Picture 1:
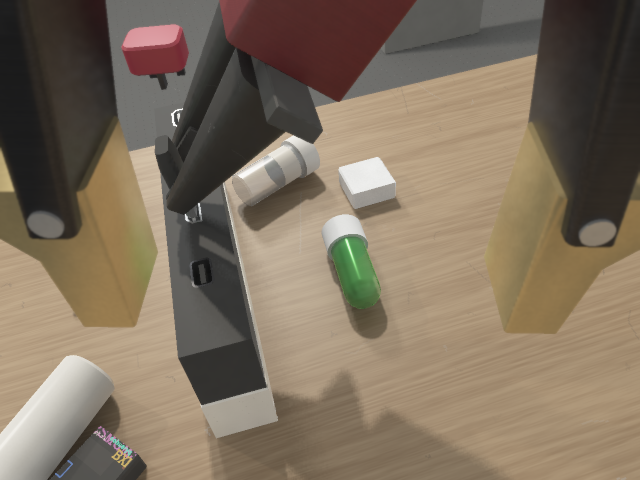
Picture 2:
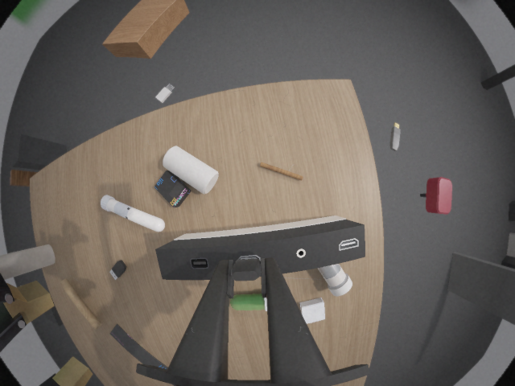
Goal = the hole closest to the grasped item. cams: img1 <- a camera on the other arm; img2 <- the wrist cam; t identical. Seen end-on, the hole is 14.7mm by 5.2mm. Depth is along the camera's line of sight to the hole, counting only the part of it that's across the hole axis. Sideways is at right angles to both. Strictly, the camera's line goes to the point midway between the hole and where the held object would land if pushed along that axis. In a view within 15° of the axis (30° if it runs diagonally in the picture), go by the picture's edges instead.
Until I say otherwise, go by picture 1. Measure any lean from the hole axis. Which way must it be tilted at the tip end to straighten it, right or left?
left
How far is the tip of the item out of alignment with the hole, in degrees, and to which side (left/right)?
5.4 degrees, right
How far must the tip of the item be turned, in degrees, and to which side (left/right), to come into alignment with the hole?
5.4 degrees, left
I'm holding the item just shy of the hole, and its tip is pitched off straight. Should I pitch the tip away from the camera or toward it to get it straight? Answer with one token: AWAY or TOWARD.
AWAY
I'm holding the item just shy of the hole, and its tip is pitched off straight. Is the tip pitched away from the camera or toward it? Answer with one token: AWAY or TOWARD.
TOWARD
